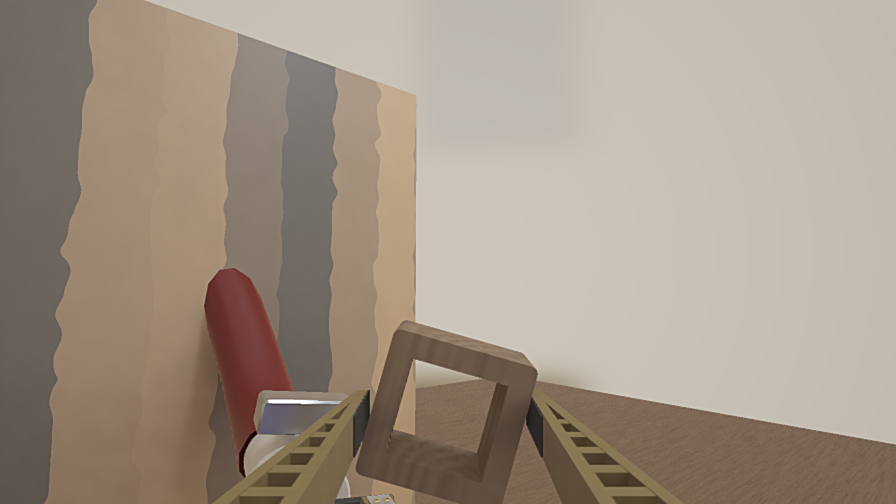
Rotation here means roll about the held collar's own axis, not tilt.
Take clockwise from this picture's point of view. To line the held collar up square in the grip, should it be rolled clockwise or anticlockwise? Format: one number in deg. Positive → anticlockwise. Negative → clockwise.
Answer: 16
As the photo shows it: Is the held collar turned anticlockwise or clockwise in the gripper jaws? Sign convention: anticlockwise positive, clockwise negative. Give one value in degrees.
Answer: -16
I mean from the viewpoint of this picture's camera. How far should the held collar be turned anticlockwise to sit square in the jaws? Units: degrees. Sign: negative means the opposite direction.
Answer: 16
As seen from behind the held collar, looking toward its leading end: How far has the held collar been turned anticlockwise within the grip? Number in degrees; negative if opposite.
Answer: -16
